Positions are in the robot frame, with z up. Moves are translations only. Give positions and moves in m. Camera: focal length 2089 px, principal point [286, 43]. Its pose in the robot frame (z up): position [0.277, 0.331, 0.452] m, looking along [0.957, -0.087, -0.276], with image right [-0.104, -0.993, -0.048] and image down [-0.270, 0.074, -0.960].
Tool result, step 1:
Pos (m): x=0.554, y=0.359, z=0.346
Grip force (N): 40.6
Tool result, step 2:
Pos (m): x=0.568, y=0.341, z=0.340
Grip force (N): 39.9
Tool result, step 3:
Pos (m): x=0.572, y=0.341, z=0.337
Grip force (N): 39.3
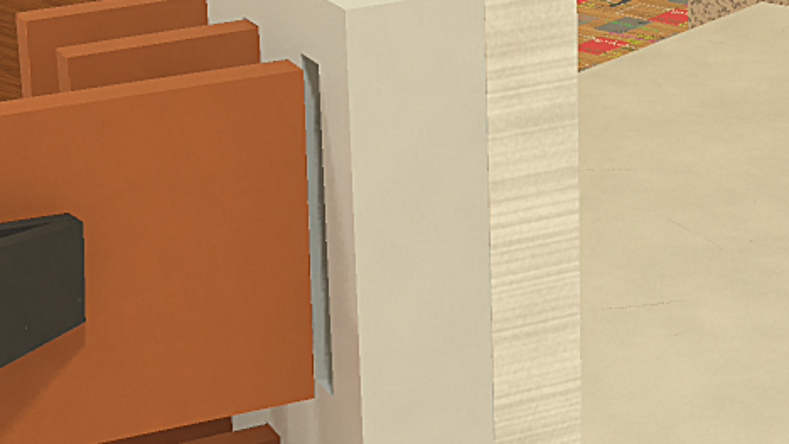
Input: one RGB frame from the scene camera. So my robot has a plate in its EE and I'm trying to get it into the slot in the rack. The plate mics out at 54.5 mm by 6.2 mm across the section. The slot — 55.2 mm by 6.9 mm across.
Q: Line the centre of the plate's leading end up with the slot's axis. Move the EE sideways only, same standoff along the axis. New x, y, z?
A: x=0.572, y=0.341, z=0.337
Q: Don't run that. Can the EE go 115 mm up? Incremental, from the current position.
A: x=0.000, y=0.000, z=0.115
